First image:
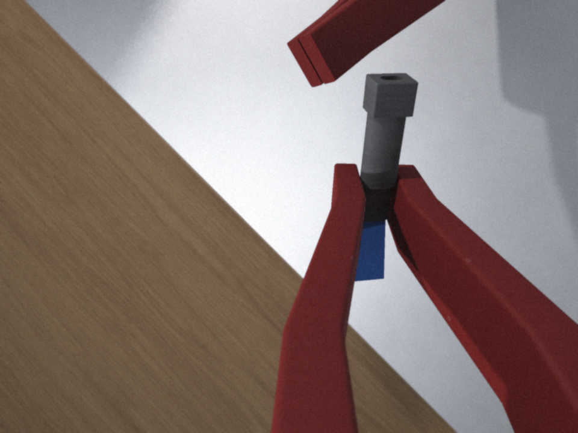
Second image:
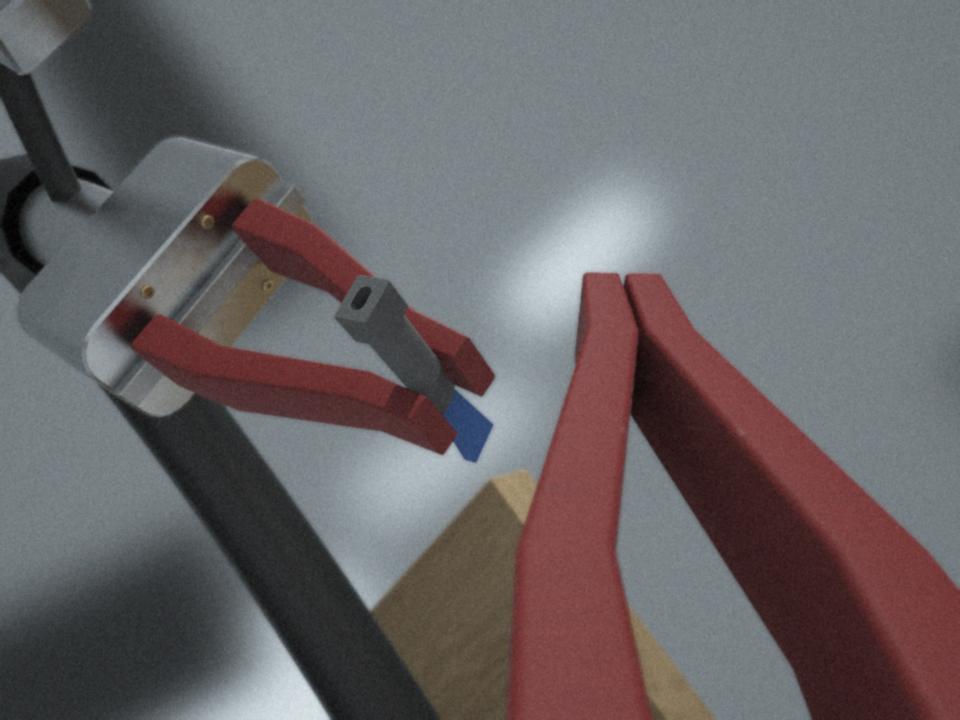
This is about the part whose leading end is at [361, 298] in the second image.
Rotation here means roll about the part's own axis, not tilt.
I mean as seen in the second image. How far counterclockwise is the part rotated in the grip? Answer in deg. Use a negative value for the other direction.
10
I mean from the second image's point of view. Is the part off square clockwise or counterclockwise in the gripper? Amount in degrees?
counterclockwise, 10°
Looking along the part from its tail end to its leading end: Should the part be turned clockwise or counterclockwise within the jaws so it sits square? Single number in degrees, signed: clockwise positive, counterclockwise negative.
-10
